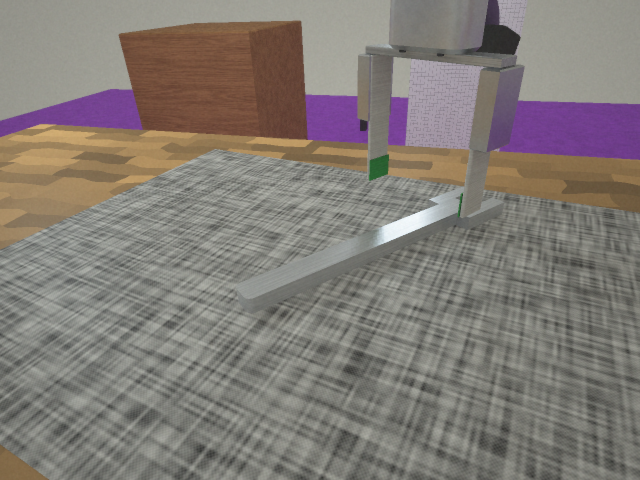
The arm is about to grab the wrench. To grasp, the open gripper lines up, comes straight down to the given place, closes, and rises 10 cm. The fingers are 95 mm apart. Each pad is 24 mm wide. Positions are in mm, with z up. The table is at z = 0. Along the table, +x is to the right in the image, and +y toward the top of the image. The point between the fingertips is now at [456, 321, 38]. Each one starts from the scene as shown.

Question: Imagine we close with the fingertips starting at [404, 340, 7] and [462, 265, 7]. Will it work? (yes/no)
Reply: yes

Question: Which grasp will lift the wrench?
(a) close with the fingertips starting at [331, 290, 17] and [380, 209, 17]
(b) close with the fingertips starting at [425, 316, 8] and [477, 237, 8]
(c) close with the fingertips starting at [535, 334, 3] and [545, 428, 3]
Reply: (b)

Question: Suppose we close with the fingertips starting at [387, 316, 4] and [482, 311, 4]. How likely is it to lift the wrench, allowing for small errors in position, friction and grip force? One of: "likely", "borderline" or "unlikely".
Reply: borderline

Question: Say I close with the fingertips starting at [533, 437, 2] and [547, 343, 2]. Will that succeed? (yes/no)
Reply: no

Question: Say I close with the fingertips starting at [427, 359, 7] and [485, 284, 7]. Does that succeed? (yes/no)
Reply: yes

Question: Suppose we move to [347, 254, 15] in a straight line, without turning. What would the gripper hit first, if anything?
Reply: Nothing

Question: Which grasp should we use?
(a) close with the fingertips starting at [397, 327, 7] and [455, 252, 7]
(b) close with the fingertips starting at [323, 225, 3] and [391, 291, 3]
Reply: (a)

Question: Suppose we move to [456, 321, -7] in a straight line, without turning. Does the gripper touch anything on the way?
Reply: Yes

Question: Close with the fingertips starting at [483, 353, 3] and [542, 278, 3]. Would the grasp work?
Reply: No

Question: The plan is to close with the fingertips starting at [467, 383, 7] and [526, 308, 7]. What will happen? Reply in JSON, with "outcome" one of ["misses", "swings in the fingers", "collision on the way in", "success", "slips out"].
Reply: {"outcome": "swings in the fingers"}
